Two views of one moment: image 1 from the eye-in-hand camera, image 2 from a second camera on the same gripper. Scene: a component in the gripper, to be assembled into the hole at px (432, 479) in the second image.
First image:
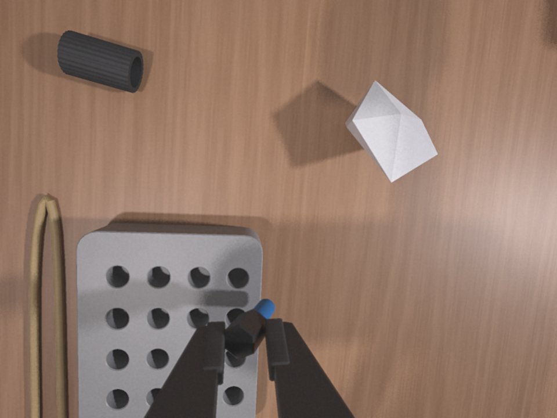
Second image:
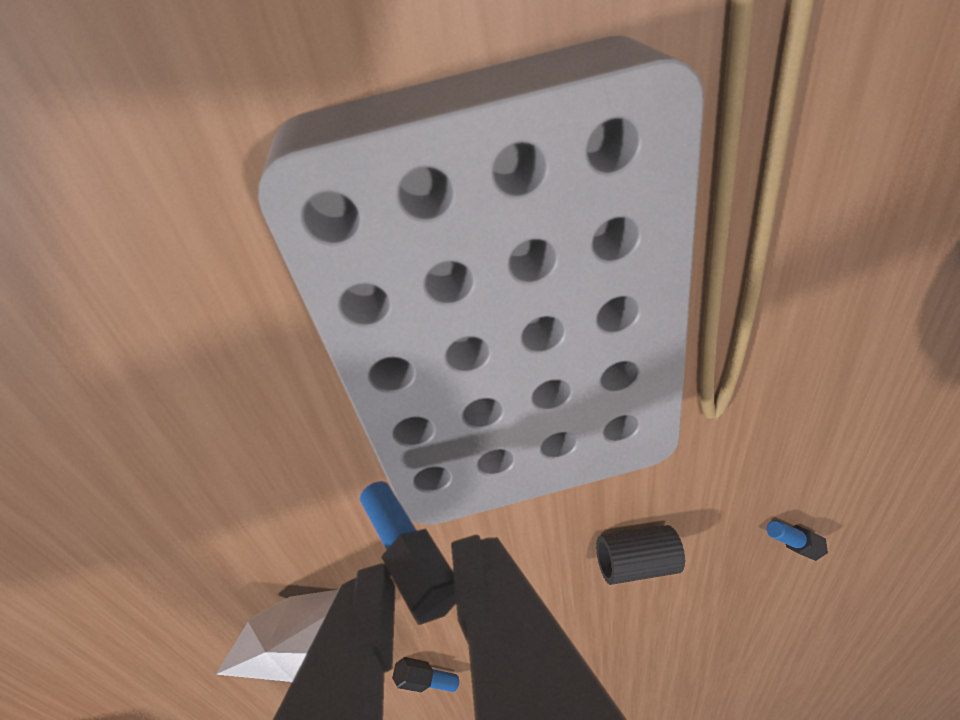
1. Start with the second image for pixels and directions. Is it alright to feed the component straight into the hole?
Not yet. Tilt the component's rear end 21° left and 3° farther from the camera, pivoting on its tip. Shift the component 13 mm right and 7 mm farther from the camera. Then guide it straight in.
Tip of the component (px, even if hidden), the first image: x=266, y=306
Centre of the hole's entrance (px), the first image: x=237, y=278
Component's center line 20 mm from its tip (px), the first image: x=249, y=328
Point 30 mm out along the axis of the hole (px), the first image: x=236, y=308
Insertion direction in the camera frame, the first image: [-0.11, -0.11, 0.99]
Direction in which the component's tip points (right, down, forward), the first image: [0.25, -0.07, 0.97]
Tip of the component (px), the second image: x=374, y=492
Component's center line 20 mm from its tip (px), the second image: x=414, y=561
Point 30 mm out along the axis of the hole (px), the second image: x=450, y=600
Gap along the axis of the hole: 7 mm
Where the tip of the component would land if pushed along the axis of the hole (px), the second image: x=372, y=468
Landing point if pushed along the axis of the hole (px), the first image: x=265, y=300

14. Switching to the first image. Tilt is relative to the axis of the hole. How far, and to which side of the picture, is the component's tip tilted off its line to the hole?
21° to the right

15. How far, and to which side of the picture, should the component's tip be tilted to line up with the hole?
21° to the left

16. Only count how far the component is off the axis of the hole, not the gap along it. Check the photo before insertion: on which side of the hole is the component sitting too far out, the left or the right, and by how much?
The right, 10 mm

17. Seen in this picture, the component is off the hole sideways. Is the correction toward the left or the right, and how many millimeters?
Toward the left, 10 mm
